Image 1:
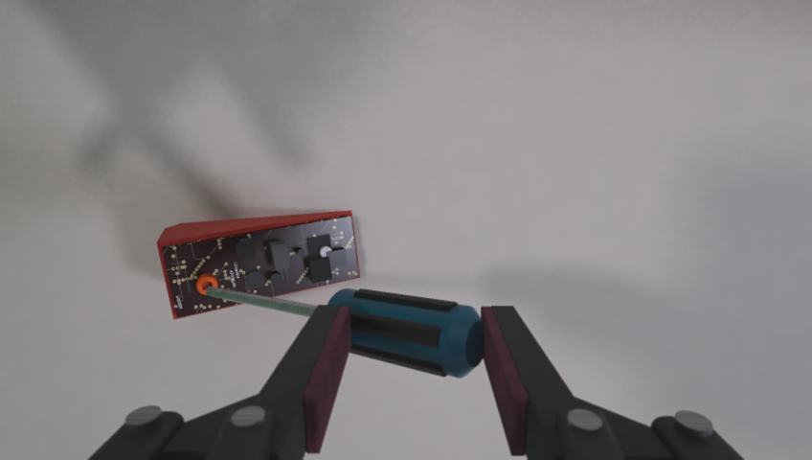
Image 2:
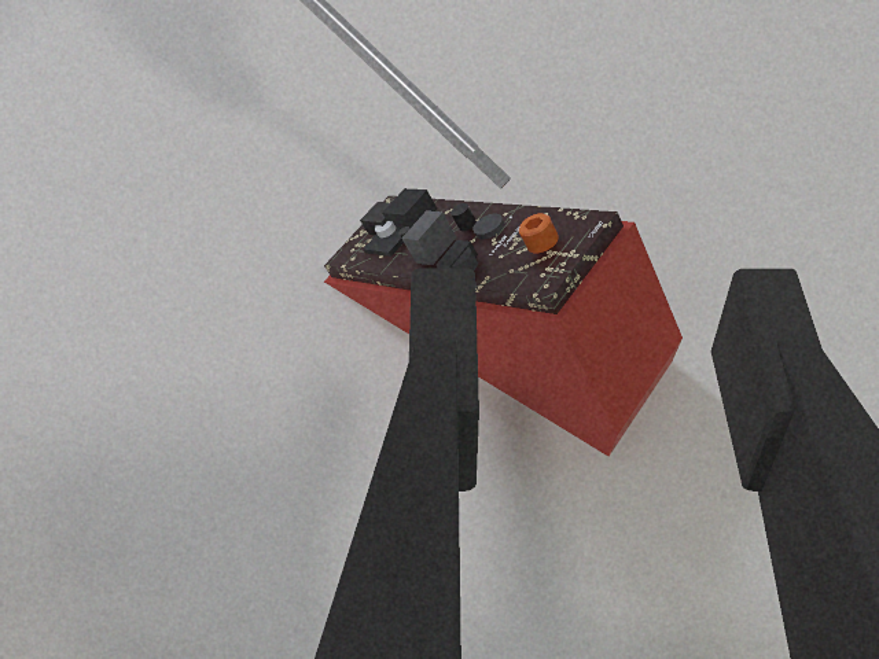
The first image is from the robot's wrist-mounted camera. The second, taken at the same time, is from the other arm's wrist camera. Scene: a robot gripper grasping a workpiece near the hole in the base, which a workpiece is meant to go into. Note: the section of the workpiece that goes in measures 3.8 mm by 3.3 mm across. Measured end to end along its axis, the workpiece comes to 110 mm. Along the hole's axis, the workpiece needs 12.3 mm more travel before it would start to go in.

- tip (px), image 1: [209, 291]
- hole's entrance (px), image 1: [207, 286]
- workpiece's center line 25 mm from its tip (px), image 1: [250, 299]
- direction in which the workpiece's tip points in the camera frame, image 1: [-0.81, -0.03, 0.59]
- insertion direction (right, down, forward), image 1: [-0.40, -0.15, 0.90]
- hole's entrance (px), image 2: [533, 223]
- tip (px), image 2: [506, 183]
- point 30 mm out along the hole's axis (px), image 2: [479, 113]
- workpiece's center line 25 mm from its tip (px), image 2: [421, 103]
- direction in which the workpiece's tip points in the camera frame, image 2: [0.73, 0.66, 0.15]
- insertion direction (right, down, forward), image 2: [0.43, 0.70, 0.58]
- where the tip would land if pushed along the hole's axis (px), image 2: [527, 226]
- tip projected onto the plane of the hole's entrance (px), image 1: [209, 282]

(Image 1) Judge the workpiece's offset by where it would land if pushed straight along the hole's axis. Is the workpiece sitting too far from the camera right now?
No

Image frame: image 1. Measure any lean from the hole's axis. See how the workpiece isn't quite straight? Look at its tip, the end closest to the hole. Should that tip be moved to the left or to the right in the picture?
Right

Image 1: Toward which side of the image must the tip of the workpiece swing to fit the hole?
Right

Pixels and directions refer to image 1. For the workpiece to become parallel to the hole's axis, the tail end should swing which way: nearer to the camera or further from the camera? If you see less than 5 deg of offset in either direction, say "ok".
further

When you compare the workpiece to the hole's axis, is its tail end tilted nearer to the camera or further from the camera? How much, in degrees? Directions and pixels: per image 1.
7 deg nearer

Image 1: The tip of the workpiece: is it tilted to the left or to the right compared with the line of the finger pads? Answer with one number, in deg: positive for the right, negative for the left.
-55

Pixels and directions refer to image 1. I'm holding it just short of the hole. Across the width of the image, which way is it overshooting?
To the right.

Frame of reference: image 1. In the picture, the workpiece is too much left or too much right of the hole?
Too much right

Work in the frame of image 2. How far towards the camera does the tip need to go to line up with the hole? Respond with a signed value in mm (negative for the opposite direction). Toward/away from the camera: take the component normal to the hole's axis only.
0.0

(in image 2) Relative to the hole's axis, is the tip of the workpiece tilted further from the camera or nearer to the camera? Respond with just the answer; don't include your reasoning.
nearer

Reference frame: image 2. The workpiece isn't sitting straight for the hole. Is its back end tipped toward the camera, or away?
Away

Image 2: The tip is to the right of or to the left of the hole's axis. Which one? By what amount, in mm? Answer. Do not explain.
1.6 mm left

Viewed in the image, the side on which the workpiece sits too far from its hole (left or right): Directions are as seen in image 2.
Left
